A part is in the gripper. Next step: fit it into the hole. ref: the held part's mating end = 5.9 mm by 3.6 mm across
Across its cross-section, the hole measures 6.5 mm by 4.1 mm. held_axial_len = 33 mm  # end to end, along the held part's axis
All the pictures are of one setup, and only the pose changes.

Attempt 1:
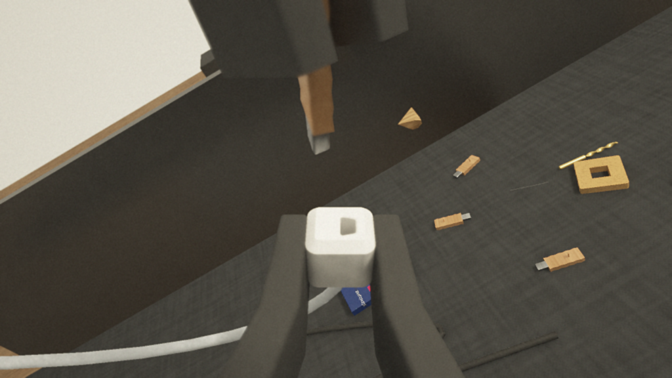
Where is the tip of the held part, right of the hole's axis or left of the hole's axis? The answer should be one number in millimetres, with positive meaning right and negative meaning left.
-6

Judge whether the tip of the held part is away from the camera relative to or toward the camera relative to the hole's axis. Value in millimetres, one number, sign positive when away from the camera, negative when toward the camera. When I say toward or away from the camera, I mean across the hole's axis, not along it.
-2

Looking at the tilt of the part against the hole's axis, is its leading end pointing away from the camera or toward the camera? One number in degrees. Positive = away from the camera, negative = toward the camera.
+10.3

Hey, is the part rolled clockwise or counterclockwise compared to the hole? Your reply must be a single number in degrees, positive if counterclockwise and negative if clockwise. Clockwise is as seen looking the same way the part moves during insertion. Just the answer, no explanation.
+14.8
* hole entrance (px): [348, 225]
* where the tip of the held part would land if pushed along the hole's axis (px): [322, 231]
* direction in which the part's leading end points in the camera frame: [0.03, 0.62, 0.78]
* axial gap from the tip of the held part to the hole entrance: 26 mm

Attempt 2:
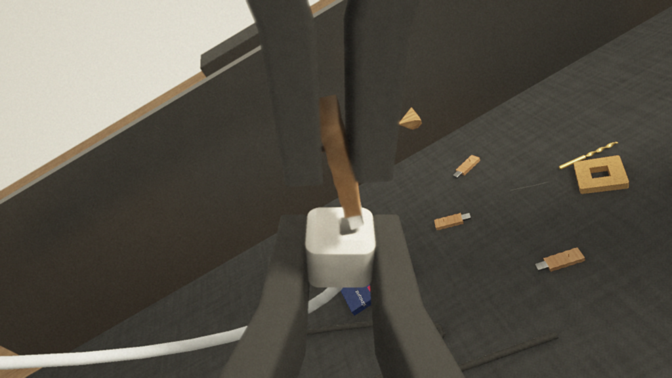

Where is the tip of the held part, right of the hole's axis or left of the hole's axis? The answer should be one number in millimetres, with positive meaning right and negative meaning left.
+2

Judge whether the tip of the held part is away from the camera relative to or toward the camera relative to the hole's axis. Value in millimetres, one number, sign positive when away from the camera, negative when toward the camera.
0

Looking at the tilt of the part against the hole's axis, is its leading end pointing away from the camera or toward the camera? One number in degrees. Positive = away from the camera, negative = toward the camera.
+5.1

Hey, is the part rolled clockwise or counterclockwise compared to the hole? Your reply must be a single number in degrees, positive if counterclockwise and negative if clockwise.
+2.5
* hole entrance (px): [348, 225]
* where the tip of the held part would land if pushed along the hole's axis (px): [356, 225]
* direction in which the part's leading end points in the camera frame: [0.20, 0.69, 0.70]
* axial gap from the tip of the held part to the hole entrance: 2 mm

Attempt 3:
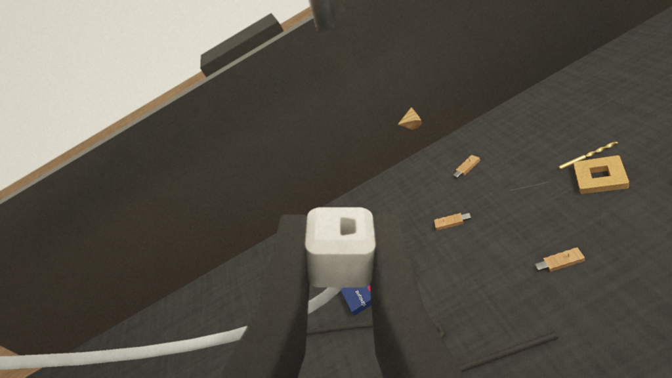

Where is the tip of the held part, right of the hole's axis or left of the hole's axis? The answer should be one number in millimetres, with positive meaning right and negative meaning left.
-3

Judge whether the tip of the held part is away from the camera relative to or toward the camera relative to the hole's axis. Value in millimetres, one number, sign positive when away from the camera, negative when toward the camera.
-1

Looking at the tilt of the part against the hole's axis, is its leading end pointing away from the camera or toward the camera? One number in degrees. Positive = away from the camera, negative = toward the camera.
+0.7

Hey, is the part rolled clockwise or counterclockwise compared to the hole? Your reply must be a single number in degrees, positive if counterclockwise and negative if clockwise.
-24.1
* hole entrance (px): [348, 225]
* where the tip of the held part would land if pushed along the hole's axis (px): [334, 228]
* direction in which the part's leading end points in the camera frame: [0.26, 0.72, 0.64]
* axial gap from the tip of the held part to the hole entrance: 49 mm

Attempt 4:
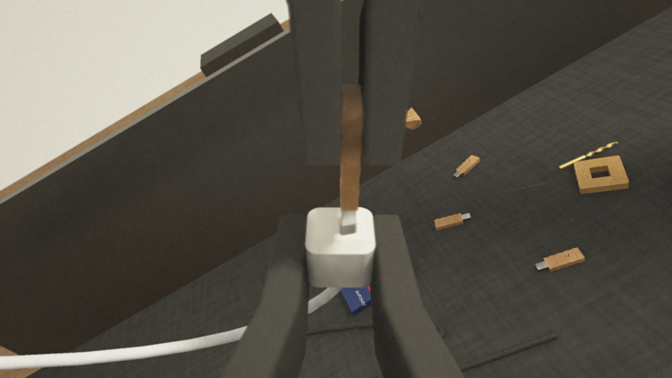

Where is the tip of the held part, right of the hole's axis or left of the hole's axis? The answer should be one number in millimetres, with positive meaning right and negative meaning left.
0

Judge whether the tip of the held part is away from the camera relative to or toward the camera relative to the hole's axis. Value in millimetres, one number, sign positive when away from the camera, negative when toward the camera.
0

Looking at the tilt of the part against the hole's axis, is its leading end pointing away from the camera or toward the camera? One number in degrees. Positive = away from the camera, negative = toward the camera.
0.0

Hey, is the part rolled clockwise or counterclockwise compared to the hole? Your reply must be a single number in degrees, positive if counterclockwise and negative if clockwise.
0.0
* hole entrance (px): [348, 225]
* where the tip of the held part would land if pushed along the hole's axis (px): [348, 225]
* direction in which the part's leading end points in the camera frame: [0.00, 0.75, 0.66]
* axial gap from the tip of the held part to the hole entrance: 3 mm

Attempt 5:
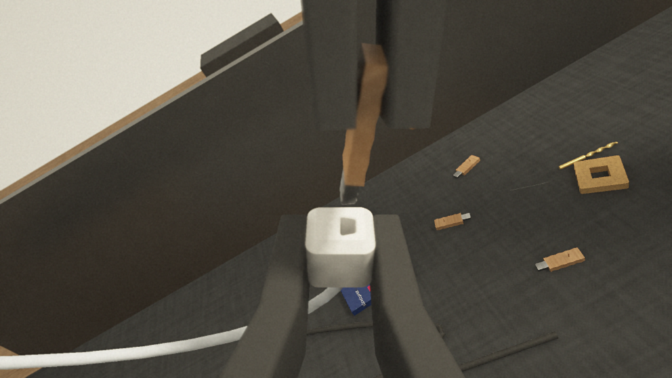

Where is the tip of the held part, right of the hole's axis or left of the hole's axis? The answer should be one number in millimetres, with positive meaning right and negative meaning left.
0

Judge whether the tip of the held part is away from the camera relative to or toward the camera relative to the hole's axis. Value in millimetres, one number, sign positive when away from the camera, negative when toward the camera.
-2

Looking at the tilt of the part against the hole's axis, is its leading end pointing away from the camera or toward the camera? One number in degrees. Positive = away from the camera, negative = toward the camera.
-2.7

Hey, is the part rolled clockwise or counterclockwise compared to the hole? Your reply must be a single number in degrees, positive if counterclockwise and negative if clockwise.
+1.3
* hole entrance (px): [348, 225]
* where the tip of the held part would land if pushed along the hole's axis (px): [347, 232]
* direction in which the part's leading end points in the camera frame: [-0.12, 0.78, 0.62]
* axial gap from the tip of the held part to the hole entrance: 12 mm

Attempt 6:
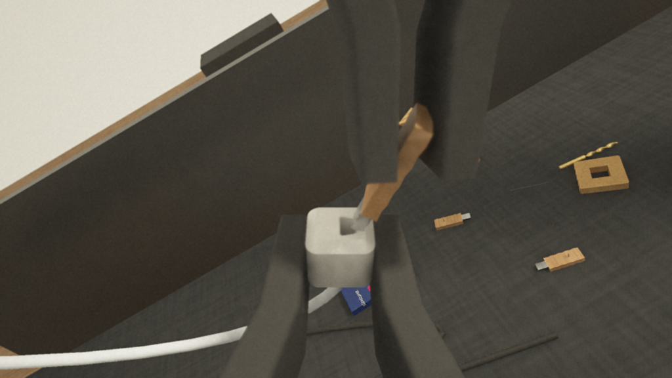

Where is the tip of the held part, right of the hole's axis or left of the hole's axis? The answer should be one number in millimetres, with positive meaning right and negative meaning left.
+3

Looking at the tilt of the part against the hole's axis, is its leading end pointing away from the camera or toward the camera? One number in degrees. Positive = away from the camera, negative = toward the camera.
+0.1

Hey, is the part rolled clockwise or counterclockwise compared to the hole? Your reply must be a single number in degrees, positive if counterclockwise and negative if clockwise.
-11.2
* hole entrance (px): [348, 225]
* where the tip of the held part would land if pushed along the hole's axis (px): [358, 225]
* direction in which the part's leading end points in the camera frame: [-0.36, 0.69, 0.63]
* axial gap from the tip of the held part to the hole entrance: 1 mm

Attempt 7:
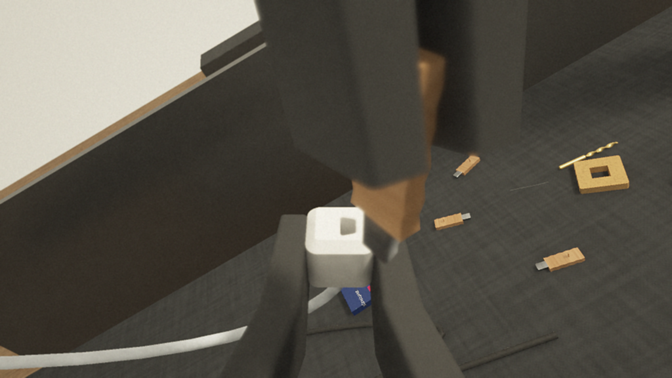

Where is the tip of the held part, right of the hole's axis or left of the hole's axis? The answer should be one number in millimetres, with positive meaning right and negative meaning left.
+7

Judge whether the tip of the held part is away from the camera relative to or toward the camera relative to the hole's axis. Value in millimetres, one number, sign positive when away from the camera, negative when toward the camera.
-26

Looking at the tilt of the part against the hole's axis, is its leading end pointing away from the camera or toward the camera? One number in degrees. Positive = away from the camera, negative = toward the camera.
-1.0

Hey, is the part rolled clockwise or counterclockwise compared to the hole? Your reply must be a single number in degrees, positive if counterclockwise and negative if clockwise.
+38.0
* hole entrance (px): [348, 225]
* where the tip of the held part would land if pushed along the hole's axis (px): [372, 322]
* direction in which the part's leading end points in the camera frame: [0.01, 0.77, 0.64]
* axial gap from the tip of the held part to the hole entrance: 22 mm

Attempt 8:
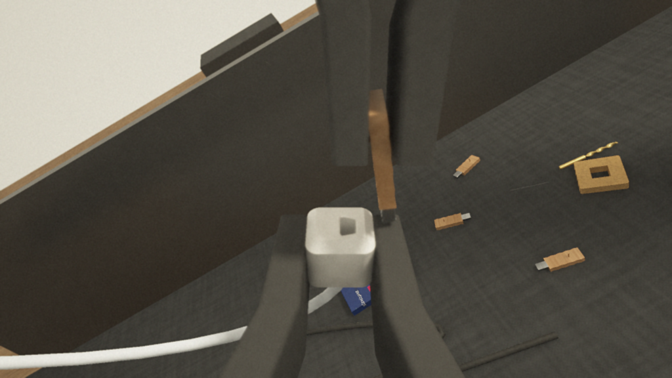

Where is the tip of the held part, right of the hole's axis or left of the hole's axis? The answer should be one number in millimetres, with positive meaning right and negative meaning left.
+10

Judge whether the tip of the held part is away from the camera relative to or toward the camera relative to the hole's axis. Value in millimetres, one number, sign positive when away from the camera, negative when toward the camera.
+4

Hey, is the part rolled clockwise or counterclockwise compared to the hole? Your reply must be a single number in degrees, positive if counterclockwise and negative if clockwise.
0.0
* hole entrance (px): [348, 225]
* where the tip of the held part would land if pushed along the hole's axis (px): [388, 216]
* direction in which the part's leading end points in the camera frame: [0.16, 0.75, 0.65]
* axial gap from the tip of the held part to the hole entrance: 0 mm
